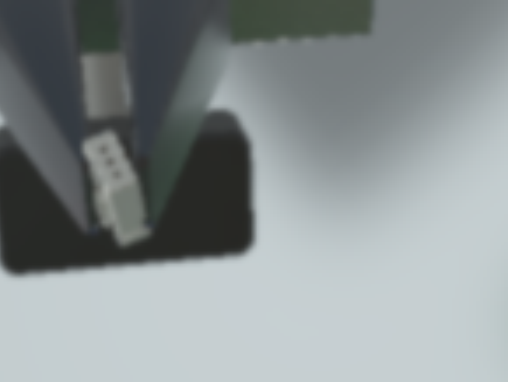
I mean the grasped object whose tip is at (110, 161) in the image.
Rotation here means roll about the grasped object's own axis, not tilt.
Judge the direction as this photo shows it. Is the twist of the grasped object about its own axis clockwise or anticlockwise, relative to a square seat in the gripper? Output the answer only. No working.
anticlockwise

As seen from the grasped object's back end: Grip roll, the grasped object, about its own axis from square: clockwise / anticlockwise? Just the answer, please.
clockwise

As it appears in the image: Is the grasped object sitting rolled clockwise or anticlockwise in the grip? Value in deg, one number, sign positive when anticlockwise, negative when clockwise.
19
